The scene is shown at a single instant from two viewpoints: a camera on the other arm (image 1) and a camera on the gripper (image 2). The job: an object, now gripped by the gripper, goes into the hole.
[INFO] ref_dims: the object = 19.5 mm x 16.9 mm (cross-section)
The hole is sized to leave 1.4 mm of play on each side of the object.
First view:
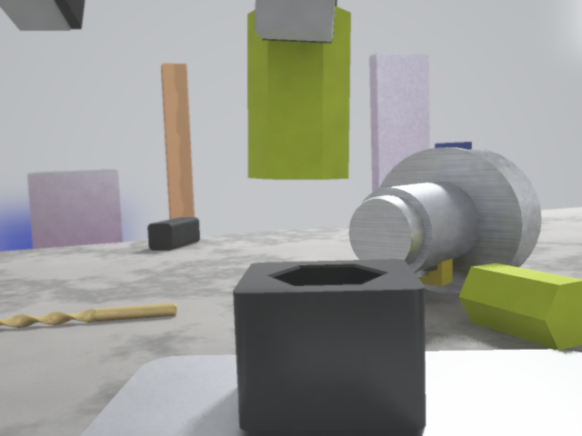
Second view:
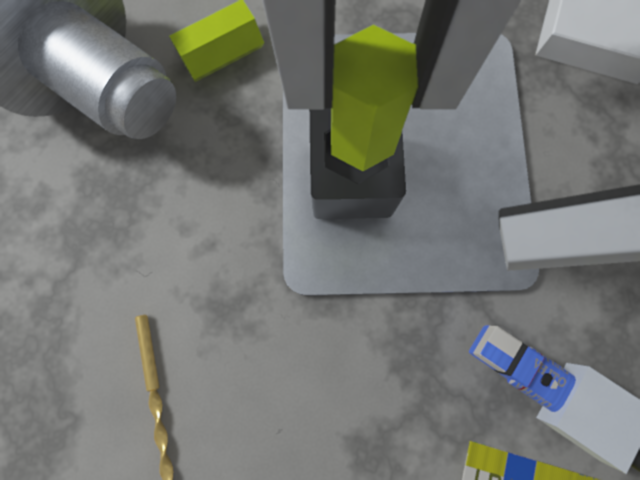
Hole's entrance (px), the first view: (327, 273)
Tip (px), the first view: (297, 178)
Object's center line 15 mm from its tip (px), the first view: (298, 99)
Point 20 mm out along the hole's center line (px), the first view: (324, 171)
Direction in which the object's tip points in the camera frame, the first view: [0.00, 1.00, 0.10]
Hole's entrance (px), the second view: (356, 149)
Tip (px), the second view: (362, 138)
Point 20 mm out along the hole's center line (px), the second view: (362, 118)
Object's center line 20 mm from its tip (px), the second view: (369, 96)
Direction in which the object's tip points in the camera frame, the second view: [0.01, 0.23, 0.97]
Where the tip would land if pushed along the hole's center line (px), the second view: (357, 164)
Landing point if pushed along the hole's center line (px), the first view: (301, 274)

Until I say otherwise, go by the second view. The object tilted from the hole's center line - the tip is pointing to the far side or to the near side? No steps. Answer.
Near side

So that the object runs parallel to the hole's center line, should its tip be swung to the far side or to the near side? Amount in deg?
2.2° to the far side

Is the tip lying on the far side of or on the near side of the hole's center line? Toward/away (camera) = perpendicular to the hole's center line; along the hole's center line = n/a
Near side
